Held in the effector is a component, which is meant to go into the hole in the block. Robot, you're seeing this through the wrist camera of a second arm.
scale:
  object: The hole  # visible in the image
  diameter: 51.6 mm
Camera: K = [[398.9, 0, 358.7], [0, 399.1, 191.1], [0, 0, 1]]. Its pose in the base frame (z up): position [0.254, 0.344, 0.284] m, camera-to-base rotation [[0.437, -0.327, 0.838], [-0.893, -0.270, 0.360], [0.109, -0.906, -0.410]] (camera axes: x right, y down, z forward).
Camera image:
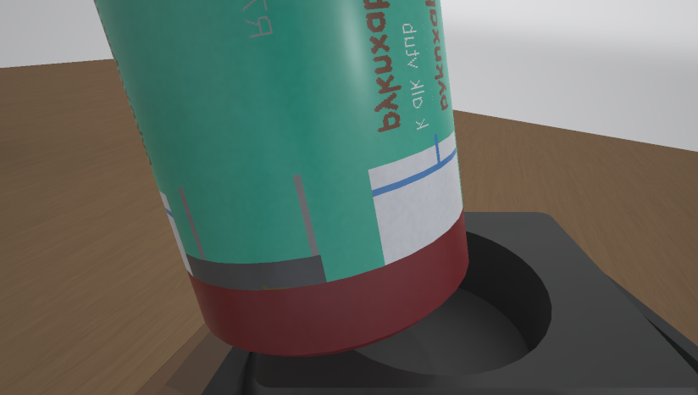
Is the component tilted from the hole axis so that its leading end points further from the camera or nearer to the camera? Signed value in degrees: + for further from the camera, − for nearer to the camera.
-6
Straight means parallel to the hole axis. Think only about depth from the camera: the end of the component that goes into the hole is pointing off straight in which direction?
Toward the camera
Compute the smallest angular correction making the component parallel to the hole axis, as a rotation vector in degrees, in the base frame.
[12, -2, 1]
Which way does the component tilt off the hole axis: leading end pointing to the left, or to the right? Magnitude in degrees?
11° right
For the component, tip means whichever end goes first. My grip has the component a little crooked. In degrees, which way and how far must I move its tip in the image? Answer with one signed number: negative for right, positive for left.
11°
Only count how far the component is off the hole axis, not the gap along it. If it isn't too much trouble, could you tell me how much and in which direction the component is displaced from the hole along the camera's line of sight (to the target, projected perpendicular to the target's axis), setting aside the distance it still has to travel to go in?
16.0 mm toward the camera
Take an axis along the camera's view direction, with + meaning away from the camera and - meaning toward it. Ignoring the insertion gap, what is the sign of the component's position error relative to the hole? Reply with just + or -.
-
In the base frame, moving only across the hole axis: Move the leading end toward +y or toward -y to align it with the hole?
-y
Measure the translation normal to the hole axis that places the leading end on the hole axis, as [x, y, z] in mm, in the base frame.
[21.2, -10.4, 2.1]
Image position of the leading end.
x=338, y=274
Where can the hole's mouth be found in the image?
x=426, y=279
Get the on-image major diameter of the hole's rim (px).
242
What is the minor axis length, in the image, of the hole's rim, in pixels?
149
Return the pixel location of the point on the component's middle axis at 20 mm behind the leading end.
x=314, y=167
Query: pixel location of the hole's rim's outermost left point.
x=312, y=273
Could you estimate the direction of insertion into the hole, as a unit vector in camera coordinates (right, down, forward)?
[0.00, 0.91, 0.42]
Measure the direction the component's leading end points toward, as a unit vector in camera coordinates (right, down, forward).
[0.18, 0.94, 0.29]
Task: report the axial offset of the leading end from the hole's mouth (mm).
12.0
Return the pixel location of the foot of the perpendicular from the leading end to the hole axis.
x=430, y=233
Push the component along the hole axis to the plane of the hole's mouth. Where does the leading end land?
x=339, y=326
